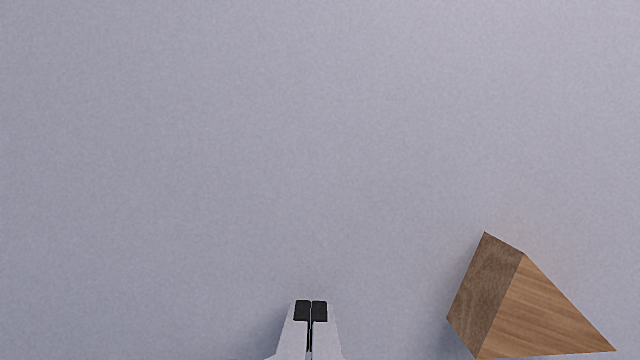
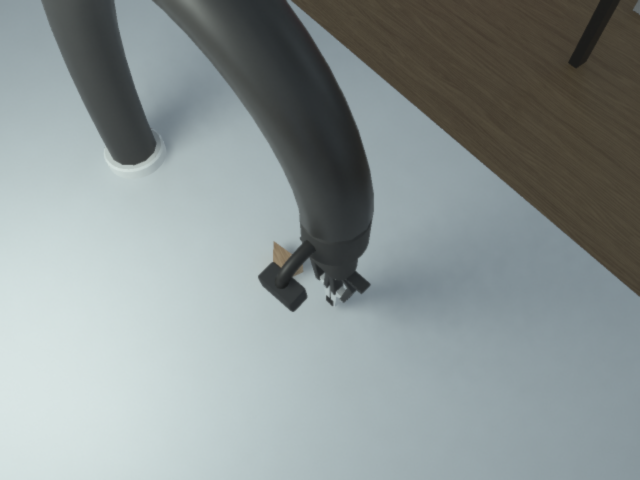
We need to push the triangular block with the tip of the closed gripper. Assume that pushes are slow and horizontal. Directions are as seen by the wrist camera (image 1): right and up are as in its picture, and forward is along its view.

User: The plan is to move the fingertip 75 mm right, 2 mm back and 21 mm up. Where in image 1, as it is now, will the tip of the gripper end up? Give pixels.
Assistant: [495, 266]

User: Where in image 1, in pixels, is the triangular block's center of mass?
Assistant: [515, 302]

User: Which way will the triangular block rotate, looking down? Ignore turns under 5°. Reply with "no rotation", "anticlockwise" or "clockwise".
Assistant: clockwise
